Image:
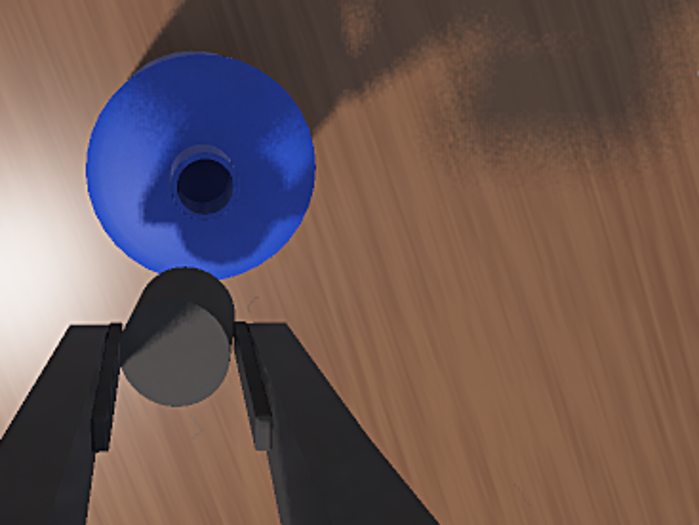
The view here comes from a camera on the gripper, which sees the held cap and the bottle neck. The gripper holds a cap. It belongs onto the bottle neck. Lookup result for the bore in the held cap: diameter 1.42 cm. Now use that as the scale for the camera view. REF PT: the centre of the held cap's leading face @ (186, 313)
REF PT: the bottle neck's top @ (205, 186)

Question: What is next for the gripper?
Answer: Tilt the cap's tail end 7° right, pivoting on its leading end. Shift the cap 3.7 mm right and 21.0 mm up in the image. Then push it straight on.
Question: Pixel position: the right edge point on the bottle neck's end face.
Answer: (239, 186)
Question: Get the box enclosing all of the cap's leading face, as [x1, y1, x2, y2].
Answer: [138, 266, 234, 360]
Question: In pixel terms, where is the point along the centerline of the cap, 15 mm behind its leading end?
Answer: (177, 343)
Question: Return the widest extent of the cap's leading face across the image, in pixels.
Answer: 98 px
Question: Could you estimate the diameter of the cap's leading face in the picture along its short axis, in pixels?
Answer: 93 px
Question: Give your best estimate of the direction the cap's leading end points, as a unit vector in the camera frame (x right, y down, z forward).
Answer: [0.11, -0.16, 0.98]
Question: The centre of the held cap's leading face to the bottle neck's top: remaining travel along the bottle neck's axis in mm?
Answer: Hard to tell from nearly end-on: probably 5 to 22 mm. A look from the side would settle it.
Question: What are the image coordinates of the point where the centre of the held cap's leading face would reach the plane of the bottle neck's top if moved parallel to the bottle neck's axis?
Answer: (185, 295)
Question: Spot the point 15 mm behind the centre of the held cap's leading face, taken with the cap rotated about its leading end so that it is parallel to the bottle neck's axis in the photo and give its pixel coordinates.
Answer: (188, 343)
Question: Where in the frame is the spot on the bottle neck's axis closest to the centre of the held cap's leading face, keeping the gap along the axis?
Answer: (208, 197)
